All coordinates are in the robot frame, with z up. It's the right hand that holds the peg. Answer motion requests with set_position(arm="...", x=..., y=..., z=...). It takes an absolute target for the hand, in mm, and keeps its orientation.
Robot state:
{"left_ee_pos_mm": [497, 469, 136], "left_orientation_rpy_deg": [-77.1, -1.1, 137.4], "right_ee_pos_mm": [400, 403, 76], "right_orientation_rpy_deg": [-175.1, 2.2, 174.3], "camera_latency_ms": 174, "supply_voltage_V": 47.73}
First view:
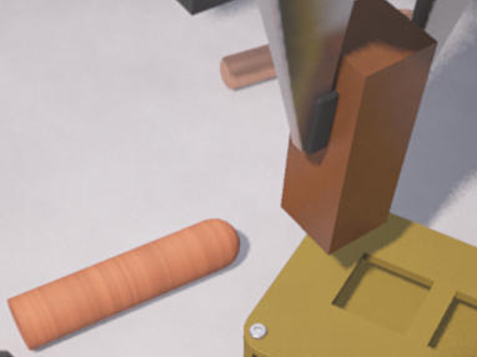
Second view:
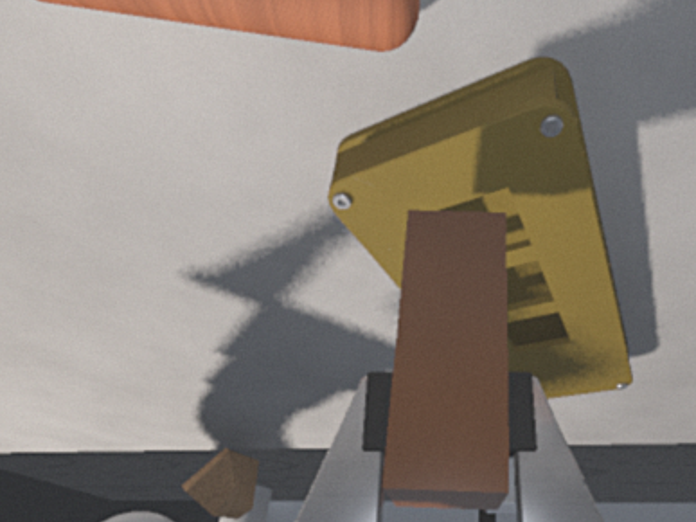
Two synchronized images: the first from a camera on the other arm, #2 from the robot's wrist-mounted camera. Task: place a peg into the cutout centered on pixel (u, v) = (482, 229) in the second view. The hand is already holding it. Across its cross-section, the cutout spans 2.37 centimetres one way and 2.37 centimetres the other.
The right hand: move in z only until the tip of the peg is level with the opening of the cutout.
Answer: set_position(arm="right", x=400, y=403, z=54)

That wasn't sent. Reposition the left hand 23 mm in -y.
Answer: set_position(arm="left", x=497, y=446, z=136)
